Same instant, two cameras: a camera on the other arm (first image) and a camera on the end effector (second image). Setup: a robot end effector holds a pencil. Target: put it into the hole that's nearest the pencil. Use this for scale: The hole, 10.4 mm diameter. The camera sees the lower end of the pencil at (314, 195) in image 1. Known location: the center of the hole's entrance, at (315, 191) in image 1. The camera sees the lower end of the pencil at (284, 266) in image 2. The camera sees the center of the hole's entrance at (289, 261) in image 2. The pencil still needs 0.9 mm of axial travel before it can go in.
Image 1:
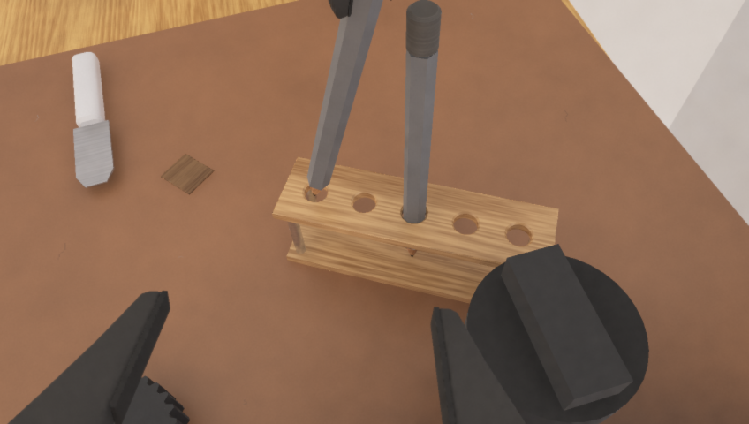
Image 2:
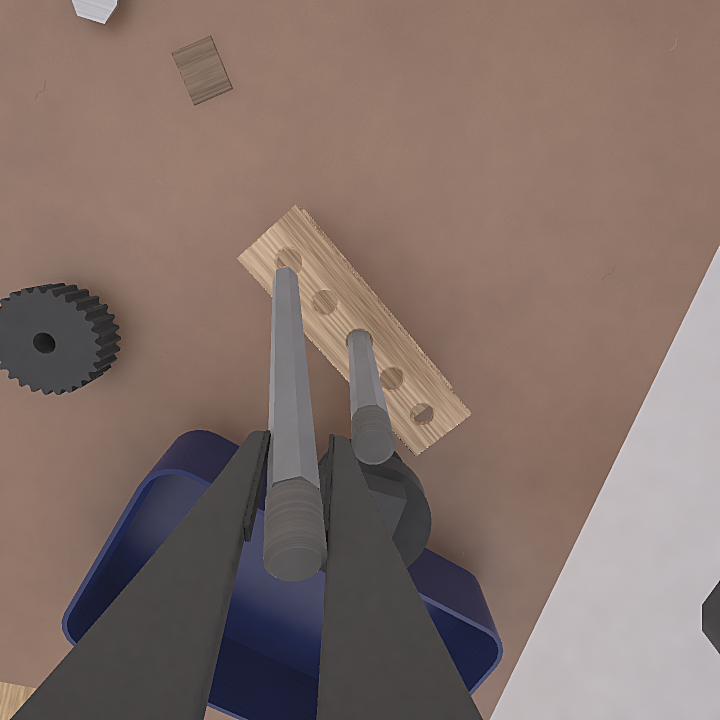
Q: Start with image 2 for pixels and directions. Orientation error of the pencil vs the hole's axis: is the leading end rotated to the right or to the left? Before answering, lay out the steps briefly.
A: Leading end at (284, 266)
50 mm back along its center line: (286, 318)
If it were straight, that would be at (264, 278)
The difference has a component of 19.7 px to the right
At about 3.3 px/mm, that's 19.7 / 3.3 = 6.0 mm
Its tail end leans asin(6.0 / 50) = 7° that way, so its leading end points to the left
Answer: Left
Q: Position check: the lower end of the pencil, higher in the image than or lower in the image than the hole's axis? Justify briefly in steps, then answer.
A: Leading end at (284, 266), hole at (289, 261)
Gap along the axis ≈ 0.9 mm
Pushed straight in, it lands at (285, 266)
Its miss has a component of 5.1 px toward the bottom of the picture
Scale that way ≈ 2.52 px/mm
Offset = 5.1 / 2.52 = 2.0 mm
Answer: Lower
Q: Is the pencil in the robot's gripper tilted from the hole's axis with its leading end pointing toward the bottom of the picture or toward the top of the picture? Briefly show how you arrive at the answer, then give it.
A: Leading end at (284, 266)
50 mm back along its center line: (286, 318)
If it were straight, that would be at (264, 278)
The difference has a component of 41.0 px toward the bottom of the picture
At about 3.28 px/mm, that's 41.0 / 3.28 = 12.5 mm
Its tail end leans asin(12.5 / 50) = 14° that way, so its leading end points toward the top of the picture
Answer: Up
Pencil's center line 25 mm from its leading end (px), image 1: (321, 166)
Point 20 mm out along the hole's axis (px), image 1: (309, 162)
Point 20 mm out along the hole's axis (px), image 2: (282, 264)
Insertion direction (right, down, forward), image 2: [-0.03, -0.27, 0.96]
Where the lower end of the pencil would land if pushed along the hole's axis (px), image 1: (314, 196)
